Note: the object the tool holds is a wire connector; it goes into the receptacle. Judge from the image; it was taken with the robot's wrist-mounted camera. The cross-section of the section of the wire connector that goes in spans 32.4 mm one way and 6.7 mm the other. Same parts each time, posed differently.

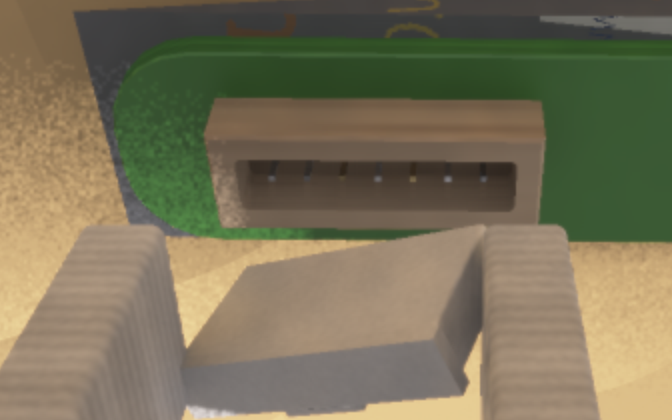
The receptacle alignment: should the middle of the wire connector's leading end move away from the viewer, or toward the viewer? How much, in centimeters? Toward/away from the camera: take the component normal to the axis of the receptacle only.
toward, 0.33 cm

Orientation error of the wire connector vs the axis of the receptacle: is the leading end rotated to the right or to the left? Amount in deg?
right, 18°

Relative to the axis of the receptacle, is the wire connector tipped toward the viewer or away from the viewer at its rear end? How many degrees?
away, 2°

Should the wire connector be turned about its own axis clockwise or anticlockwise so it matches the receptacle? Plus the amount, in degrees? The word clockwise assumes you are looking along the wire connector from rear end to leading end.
clockwise, 25°

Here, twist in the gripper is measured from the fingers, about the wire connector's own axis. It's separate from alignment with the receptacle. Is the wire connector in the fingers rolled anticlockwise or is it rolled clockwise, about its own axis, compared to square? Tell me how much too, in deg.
anticlockwise, 24°
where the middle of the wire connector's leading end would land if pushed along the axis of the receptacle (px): (375, 208)
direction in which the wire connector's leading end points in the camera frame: [0.31, -0.67, 0.68]
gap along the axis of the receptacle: 1.12 cm

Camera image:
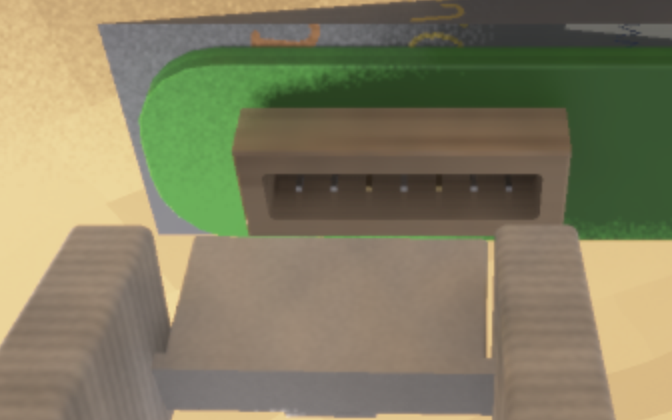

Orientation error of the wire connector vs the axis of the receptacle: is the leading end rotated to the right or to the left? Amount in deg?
right, 1°

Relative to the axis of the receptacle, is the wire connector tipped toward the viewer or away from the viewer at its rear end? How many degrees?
away, 4°

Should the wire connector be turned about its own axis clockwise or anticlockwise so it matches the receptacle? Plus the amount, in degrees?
clockwise, 1°

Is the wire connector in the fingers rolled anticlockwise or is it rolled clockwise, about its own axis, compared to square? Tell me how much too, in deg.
anticlockwise, 1°
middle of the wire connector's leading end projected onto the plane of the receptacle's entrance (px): (349, 194)
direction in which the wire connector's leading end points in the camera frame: [0.03, -0.79, 0.61]
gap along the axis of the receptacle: 1.06 cm

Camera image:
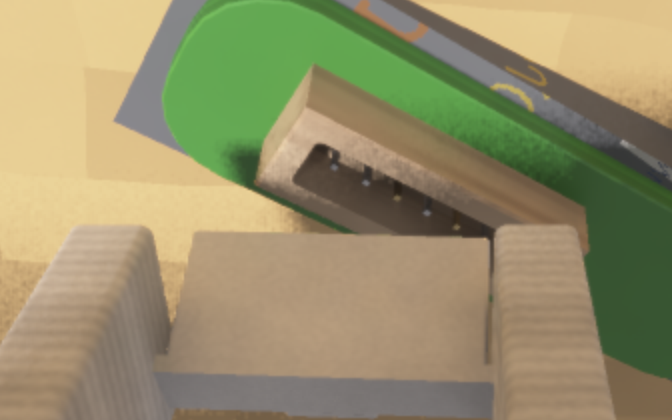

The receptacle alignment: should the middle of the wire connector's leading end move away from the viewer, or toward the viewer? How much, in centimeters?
away, 0.24 cm

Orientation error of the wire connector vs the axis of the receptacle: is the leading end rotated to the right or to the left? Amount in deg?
right, 1°

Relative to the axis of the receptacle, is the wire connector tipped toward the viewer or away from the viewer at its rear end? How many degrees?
away, 7°

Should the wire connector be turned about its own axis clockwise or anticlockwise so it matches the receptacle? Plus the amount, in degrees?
clockwise, 33°

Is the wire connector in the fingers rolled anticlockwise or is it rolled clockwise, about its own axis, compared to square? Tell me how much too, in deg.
0°
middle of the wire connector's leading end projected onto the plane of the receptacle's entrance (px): (350, 199)
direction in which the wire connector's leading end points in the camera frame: [0.04, -0.84, 0.54]
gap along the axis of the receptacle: 0.87 cm

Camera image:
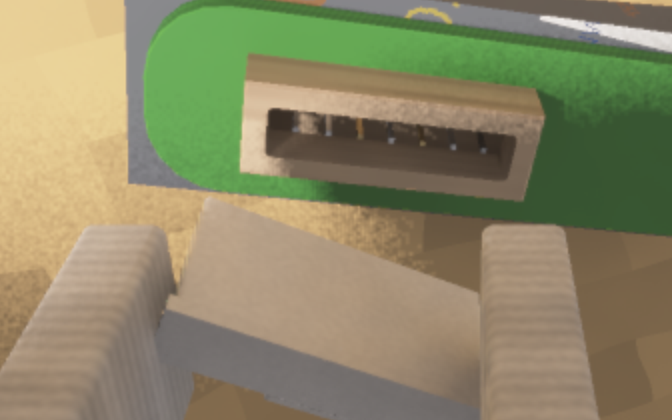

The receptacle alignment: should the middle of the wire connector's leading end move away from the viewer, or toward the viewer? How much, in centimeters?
toward, 0.04 cm

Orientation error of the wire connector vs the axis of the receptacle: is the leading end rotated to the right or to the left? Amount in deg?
right, 6°

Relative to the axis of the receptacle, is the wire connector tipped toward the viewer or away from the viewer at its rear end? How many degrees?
away, 4°

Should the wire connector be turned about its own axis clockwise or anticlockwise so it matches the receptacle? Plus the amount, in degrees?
anticlockwise, 15°

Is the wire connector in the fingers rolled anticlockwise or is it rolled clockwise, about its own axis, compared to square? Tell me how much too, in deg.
clockwise, 25°
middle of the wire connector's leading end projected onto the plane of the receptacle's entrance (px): (335, 152)
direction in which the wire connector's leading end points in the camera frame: [0.00, -0.70, 0.71]
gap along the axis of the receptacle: 2.55 cm

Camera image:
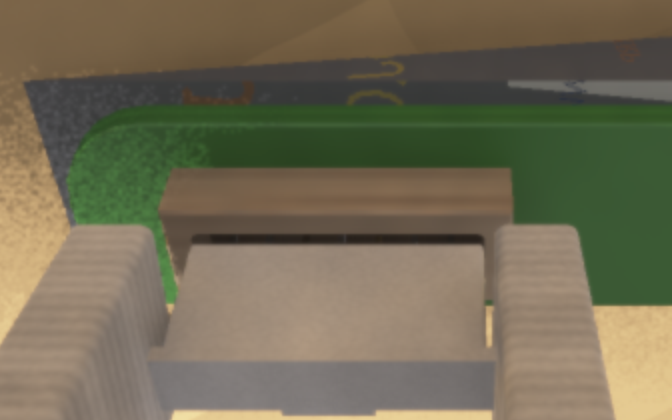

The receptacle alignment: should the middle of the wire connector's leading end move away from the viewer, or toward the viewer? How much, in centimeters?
0.00 cm

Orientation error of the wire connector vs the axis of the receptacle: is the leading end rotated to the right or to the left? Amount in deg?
0°

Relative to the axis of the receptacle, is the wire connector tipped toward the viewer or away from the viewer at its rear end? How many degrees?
0°

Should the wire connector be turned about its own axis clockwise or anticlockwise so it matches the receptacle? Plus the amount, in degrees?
0°

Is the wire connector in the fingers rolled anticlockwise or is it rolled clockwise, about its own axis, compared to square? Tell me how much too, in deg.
0°
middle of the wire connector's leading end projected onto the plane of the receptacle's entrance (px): (339, 259)
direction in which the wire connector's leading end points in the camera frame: [0.00, -0.70, 0.71]
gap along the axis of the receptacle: 0.13 cm

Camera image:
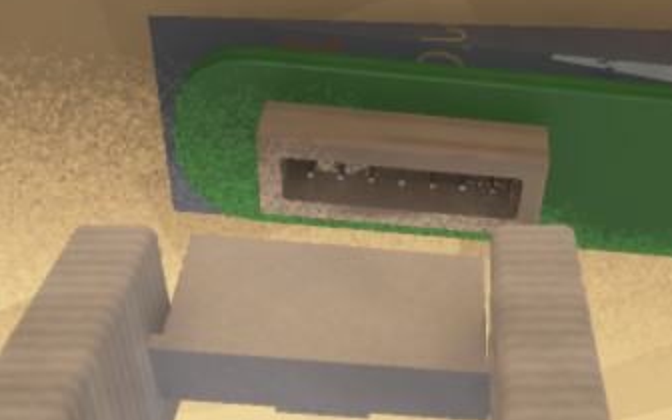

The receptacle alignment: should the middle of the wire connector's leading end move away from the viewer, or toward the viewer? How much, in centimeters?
away, 0.81 cm

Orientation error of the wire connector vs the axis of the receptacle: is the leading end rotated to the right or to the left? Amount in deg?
left, 1°

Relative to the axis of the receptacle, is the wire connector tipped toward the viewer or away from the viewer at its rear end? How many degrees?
toward, 2°

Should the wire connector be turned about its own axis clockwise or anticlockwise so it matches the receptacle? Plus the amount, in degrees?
anticlockwise, 1°

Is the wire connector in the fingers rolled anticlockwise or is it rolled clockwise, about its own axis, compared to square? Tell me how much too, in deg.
clockwise, 6°
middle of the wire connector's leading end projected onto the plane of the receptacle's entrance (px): (358, 133)
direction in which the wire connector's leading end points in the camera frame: [0.00, -0.70, 0.71]
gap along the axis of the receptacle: 2.62 cm

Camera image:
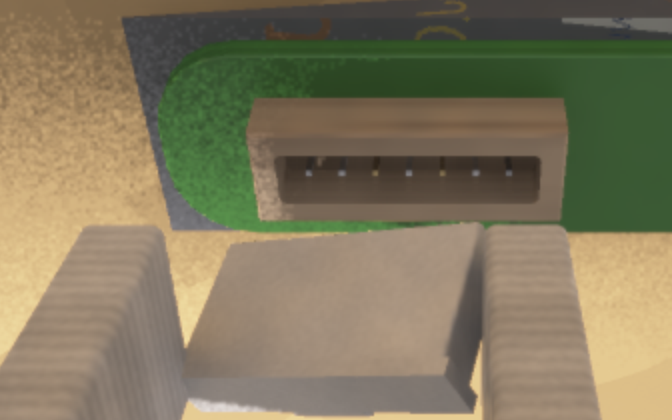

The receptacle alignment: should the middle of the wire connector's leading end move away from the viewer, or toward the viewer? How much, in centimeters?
away, 0.21 cm

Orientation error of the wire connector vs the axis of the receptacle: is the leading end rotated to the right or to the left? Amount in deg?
right, 12°

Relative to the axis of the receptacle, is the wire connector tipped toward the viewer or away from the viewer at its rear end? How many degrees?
away, 16°

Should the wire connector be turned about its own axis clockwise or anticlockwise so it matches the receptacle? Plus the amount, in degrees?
clockwise, 22°

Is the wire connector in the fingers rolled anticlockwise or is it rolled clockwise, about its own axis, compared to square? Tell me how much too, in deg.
anticlockwise, 24°
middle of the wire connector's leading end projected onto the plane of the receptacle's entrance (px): (369, 162)
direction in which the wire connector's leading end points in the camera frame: [0.23, -0.84, 0.49]
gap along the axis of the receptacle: 1.71 cm

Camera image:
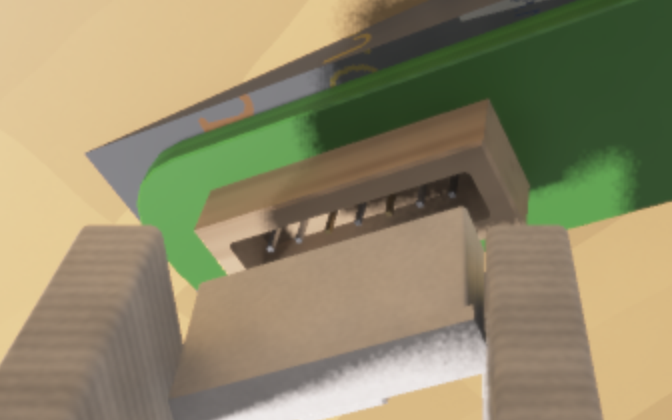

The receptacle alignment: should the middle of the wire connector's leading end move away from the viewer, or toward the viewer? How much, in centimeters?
away, 0.23 cm

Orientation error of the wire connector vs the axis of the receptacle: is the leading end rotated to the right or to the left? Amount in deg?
left, 5°

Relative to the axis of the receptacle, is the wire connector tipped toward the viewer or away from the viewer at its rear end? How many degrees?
toward, 4°

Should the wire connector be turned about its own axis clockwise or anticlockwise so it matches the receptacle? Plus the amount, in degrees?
anticlockwise, 4°

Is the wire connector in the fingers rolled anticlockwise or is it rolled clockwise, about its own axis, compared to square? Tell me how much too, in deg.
anticlockwise, 20°
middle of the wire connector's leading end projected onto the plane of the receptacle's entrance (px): (352, 215)
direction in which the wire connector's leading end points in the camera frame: [0.00, -0.70, 0.71]
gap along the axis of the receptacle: 0.91 cm
